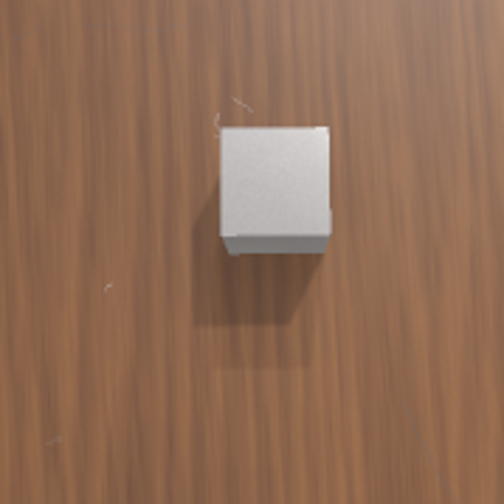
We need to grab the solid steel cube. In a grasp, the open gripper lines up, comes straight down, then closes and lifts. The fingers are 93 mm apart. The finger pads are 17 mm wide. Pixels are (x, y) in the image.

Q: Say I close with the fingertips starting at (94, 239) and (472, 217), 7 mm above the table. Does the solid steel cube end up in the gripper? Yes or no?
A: Yes
